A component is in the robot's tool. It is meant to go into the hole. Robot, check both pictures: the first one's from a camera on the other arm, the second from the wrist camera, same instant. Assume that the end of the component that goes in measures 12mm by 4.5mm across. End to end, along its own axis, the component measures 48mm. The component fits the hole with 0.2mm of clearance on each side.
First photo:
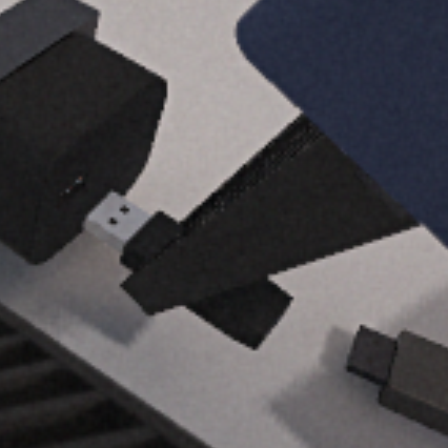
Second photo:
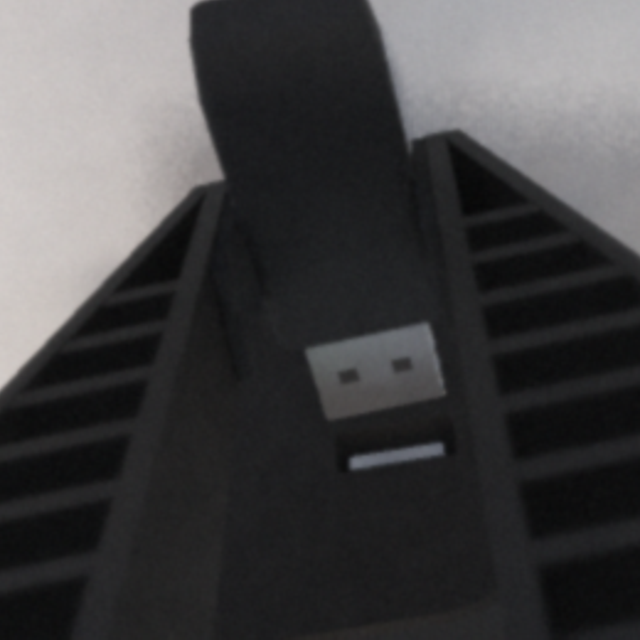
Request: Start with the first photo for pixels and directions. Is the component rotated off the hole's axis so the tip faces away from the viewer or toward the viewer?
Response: Toward
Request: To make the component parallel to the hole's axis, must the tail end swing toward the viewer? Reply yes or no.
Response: Yes
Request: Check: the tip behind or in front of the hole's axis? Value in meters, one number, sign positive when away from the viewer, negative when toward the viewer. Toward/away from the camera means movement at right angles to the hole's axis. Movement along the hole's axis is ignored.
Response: 0.0002
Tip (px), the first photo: [97, 208]
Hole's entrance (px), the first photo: [72, 191]
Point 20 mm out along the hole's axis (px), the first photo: [138, 235]
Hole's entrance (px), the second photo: [394, 443]
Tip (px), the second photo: [384, 391]
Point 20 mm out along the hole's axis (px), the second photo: [367, 310]
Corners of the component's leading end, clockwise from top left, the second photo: [324, 387], [439, 362], [445, 397], [327, 422]
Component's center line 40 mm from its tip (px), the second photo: [295, 81]
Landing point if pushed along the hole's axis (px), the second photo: [394, 441]
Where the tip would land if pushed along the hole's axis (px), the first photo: [72, 191]
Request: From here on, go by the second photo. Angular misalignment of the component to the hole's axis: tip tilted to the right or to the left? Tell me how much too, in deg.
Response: Right, 3 degrees
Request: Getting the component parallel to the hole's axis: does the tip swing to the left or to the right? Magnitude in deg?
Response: Left, 3 degrees
